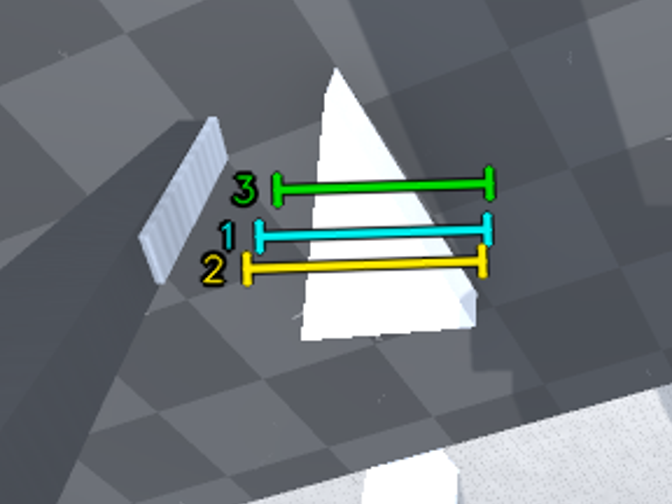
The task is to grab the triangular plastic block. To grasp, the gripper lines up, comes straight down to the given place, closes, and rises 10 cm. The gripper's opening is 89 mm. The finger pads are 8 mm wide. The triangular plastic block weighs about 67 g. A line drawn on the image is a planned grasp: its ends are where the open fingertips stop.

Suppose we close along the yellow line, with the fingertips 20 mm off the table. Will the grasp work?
No
